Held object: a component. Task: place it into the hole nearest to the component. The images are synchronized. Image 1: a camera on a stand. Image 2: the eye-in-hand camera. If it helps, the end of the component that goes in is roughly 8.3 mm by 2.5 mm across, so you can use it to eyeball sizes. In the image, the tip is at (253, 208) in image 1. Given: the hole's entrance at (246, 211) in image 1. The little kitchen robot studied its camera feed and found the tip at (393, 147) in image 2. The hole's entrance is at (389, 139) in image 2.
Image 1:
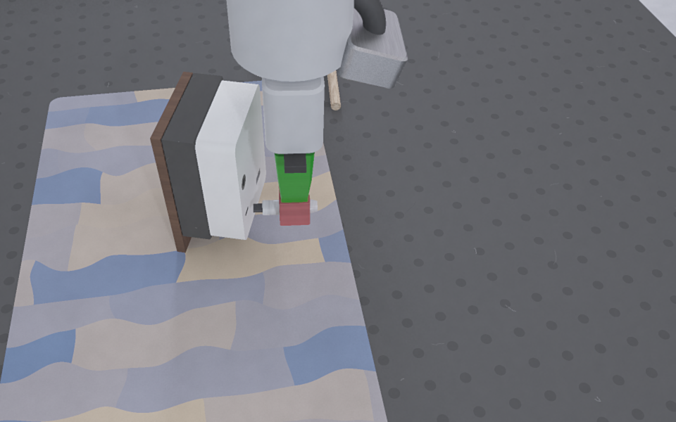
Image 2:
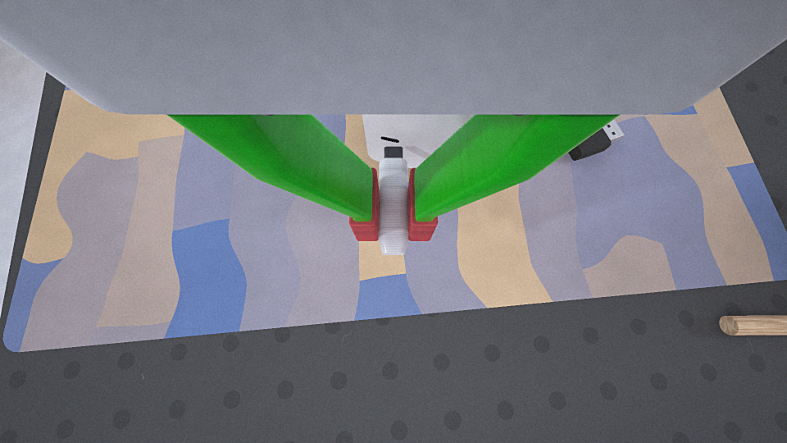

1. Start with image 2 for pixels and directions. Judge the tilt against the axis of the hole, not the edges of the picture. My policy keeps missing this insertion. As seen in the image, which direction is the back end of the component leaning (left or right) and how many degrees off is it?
Right, 13 degrees
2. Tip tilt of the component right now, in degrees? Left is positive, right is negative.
+13°
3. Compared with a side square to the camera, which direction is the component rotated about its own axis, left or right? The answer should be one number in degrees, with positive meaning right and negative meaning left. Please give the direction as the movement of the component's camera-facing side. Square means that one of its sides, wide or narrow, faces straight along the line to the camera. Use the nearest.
0
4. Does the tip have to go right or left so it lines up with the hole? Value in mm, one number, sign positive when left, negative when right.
2.4
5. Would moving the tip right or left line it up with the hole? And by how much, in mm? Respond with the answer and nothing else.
Left, 2.4 mm
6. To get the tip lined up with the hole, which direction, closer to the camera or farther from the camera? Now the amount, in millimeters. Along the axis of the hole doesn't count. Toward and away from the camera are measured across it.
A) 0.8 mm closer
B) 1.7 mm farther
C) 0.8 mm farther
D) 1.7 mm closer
B
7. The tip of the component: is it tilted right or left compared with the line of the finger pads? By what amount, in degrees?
0 degrees
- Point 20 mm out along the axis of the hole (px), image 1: (273, 214)
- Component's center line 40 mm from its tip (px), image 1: (306, 206)
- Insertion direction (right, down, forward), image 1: [-0.99, -0.12, 0.08]
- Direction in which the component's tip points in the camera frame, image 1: [-1.00, 0.03, -0.08]
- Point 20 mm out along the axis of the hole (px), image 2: (379, 179)
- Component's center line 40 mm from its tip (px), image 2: (393, 234)
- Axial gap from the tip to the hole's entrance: 4.4 mm
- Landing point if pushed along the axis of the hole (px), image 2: (395, 139)
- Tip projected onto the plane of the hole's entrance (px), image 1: (247, 207)
